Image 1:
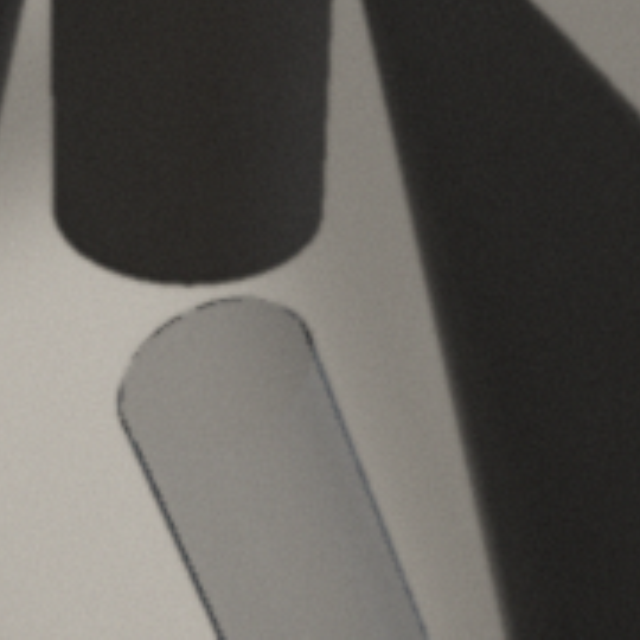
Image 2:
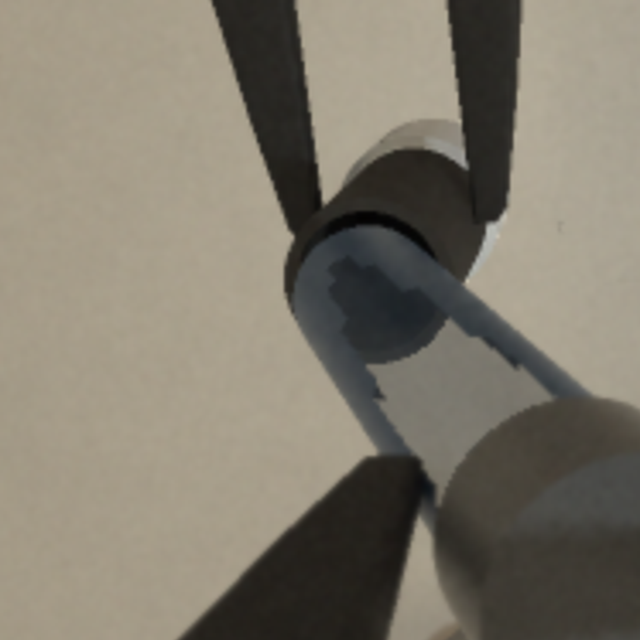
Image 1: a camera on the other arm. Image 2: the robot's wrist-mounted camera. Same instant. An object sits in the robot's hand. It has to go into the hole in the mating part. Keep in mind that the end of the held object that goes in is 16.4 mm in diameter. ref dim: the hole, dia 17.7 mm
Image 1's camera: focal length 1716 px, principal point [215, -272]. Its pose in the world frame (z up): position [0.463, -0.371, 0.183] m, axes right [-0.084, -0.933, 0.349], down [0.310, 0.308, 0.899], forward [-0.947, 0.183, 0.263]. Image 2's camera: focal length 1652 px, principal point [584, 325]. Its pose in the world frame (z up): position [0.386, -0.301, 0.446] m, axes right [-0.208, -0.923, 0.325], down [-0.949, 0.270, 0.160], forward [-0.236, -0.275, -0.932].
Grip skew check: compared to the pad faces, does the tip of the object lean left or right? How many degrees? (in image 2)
Left, 17°
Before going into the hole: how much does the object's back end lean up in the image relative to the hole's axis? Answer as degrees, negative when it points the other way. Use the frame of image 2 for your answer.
+1
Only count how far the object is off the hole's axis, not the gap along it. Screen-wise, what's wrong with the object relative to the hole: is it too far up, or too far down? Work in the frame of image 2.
It's too far up on the screen.
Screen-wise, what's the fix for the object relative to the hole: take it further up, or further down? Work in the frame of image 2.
Take it further down on the screen.
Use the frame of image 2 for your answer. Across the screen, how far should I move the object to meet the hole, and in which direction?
1.8 mm to the left
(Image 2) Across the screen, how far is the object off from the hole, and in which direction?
1.8 mm to the right
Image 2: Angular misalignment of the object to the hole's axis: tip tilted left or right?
Left
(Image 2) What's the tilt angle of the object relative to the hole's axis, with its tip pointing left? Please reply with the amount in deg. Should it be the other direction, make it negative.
+20
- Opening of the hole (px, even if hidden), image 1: [188, 202]
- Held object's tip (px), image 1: [210, 362]
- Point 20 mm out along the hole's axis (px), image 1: [184, 417]
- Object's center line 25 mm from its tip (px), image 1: [307, 593]
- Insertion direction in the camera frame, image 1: [0.02, -0.95, -0.31]
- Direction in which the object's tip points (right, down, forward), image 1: [-0.32, -0.89, -0.33]
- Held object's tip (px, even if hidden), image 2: [364, 295]
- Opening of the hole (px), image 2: [369, 282]
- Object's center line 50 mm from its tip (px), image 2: [472, 418]
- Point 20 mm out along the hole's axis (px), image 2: [339, 322]
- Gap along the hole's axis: 13.6 mm
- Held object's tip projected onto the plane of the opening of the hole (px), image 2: [383, 269]
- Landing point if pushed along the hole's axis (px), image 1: [213, 213]
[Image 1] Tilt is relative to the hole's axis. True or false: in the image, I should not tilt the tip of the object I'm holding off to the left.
True
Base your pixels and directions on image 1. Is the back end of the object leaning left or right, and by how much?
Right, 20°
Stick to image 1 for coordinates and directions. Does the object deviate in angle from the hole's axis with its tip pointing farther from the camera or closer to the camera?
Closer
